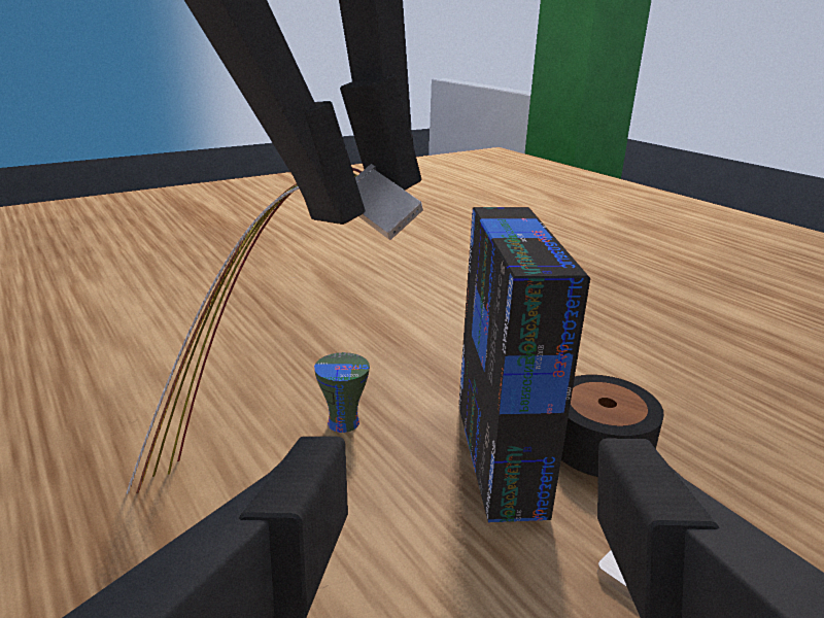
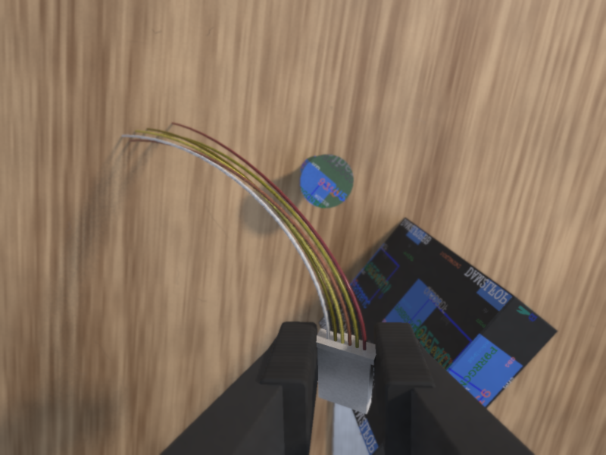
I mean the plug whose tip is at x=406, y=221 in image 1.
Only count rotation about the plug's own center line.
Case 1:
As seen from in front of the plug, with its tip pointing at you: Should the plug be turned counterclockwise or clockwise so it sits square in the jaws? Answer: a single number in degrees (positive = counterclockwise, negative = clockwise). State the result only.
-19
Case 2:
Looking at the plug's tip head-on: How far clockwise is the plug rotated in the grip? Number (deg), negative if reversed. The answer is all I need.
-19
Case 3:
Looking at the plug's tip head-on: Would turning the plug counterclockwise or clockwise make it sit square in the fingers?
Clockwise
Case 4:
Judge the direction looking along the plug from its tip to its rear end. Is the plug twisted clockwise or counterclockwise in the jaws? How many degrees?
Counterclockwise, 19°
